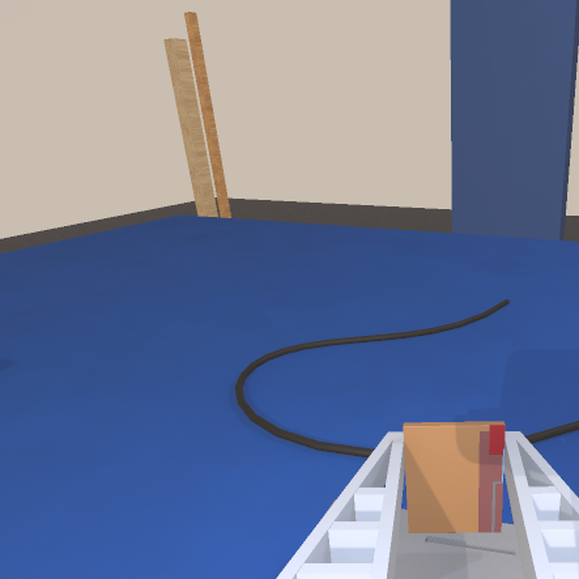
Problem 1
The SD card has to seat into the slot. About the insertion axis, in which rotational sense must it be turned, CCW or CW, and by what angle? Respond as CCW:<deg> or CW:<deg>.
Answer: CW:13.5

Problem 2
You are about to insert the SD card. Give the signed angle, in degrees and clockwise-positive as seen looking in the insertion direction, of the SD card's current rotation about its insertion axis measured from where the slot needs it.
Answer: -13.5°

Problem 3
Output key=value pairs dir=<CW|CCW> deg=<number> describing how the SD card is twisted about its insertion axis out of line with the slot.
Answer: dir=CCW deg=13.5

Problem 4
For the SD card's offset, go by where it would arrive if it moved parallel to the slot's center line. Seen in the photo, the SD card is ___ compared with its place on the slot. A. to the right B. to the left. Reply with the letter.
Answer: B

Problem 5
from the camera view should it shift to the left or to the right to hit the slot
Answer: to the right

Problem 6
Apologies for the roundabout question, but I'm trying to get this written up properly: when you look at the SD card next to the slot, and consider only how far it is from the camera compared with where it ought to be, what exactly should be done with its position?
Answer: Move it farther from the camera
